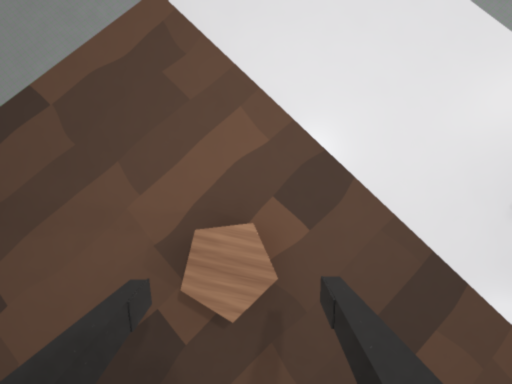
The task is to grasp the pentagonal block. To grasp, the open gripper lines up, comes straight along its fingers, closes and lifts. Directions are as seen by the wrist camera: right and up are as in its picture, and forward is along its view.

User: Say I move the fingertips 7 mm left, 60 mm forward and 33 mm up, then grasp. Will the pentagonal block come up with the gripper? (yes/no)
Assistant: no

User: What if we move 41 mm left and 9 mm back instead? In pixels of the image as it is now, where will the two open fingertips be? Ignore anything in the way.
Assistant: (38, 300) and (224, 298)

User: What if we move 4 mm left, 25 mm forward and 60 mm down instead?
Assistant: (164, 380) and (299, 378)
